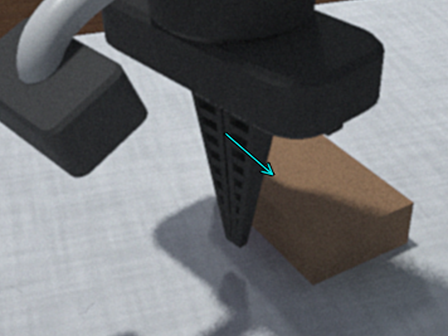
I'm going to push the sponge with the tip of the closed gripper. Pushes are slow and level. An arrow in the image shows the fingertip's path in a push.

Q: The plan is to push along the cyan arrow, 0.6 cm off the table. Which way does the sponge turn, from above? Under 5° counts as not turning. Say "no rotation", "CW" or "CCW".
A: no rotation
